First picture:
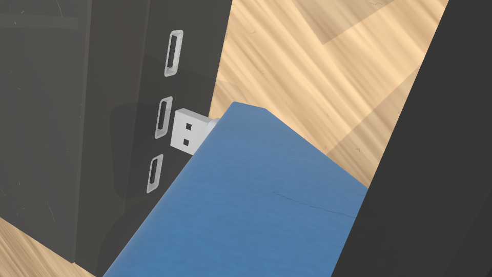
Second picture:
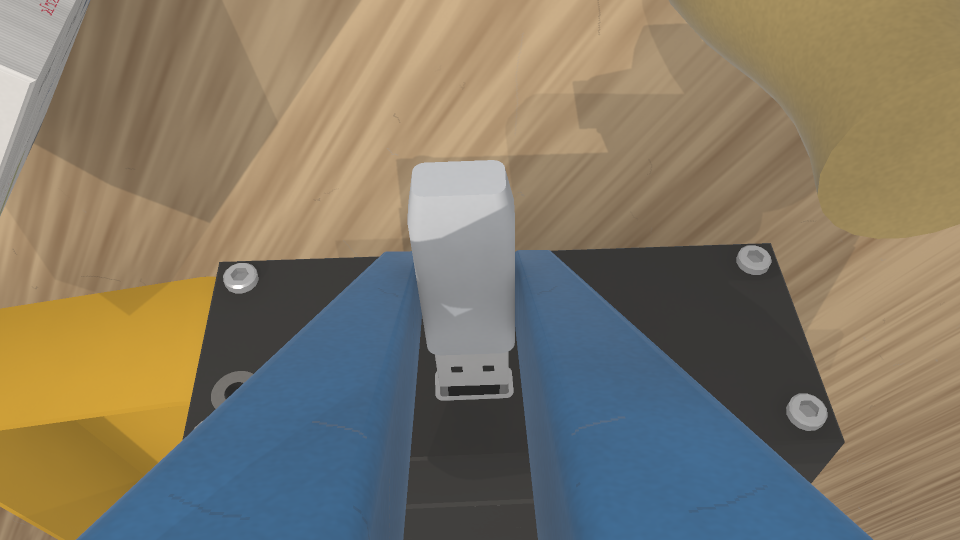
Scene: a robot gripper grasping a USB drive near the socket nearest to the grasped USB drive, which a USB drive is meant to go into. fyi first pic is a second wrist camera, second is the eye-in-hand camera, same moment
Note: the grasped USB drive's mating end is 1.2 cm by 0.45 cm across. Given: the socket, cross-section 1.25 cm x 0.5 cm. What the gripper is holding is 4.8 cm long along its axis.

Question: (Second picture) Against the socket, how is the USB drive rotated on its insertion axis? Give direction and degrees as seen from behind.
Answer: Clockwise 2°
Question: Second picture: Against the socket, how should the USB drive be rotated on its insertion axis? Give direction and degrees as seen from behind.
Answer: Anticlockwise 2°
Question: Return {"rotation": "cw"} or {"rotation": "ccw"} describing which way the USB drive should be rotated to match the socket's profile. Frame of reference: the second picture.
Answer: {"rotation": "ccw"}
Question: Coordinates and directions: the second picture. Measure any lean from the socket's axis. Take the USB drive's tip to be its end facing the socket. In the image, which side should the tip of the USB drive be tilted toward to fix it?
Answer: Left
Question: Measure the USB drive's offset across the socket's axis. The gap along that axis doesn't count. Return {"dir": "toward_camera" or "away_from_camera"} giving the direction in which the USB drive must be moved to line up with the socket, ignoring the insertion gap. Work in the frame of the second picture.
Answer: {"dir": "away_from_camera"}
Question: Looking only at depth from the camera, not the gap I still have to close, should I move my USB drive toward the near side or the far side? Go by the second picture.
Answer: Toward the far side.
